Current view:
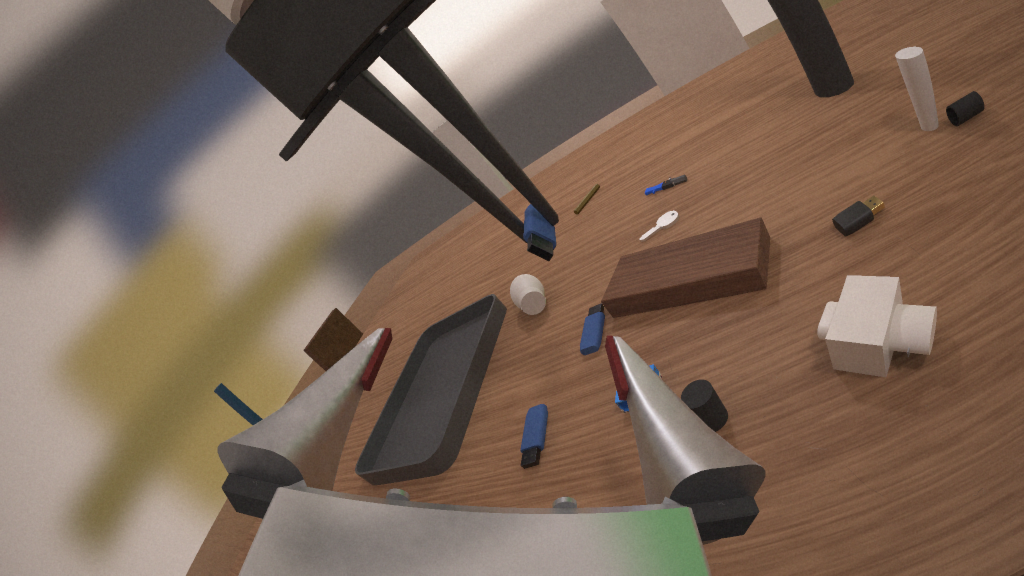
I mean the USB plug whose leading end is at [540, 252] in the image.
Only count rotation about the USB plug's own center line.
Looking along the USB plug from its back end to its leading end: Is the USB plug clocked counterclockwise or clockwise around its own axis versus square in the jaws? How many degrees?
clockwise, 20.9°
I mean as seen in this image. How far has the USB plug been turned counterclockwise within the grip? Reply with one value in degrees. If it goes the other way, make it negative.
20.9
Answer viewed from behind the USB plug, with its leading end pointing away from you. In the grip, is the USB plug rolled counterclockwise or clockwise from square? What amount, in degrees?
clockwise, 20.9°
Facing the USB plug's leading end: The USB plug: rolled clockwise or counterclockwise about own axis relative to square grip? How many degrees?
counterclockwise, 20.9°
